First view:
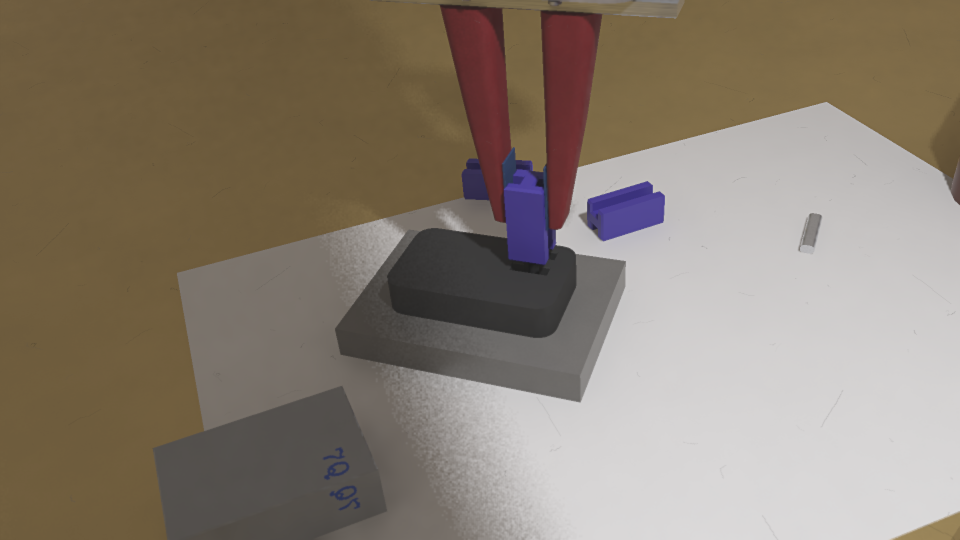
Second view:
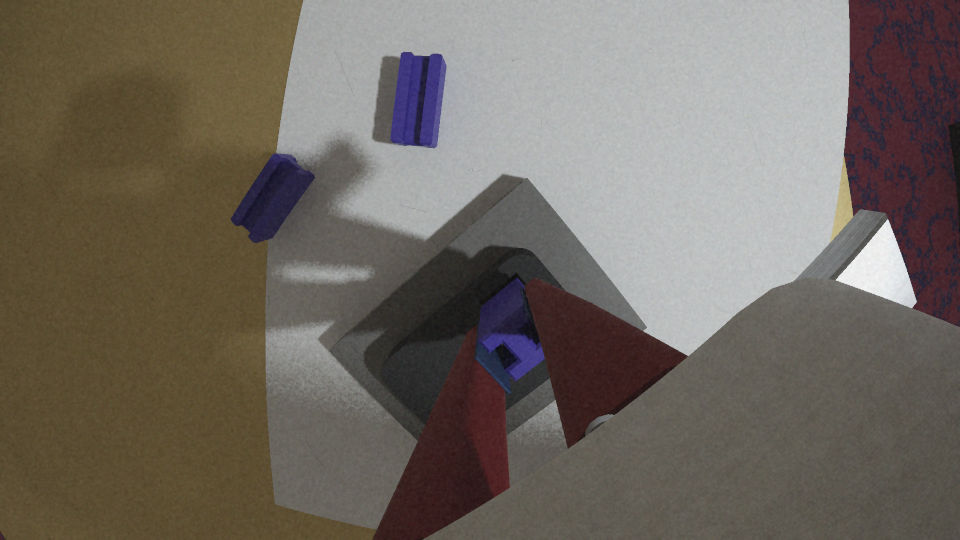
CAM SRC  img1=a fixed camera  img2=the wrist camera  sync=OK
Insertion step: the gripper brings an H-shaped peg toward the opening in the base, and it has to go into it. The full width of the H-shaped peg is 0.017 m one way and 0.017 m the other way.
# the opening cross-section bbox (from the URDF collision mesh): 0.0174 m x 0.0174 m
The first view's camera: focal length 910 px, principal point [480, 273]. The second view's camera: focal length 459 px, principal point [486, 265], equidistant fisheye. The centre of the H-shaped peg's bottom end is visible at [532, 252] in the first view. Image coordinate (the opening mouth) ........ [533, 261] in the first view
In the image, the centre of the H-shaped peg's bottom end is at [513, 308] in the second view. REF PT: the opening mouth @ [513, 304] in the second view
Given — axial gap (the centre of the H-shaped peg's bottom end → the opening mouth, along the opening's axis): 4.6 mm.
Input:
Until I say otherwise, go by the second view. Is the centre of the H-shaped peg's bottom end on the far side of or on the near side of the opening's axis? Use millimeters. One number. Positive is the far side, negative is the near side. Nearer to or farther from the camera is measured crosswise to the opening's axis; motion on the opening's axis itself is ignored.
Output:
0.1
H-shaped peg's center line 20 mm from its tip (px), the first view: [530, 215]
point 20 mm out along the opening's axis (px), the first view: [531, 224]
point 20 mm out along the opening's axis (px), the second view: [515, 321]
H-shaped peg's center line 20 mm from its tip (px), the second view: [516, 325]
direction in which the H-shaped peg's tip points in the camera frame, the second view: [0.02, -0.19, 0.98]
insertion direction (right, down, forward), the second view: [0.02, -0.19, 0.98]
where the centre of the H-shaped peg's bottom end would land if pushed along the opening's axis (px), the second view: [513, 305]
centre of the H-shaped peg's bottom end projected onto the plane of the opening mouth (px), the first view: [533, 261]
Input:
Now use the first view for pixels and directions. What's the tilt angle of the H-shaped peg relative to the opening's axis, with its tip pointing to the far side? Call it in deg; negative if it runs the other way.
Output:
0.0
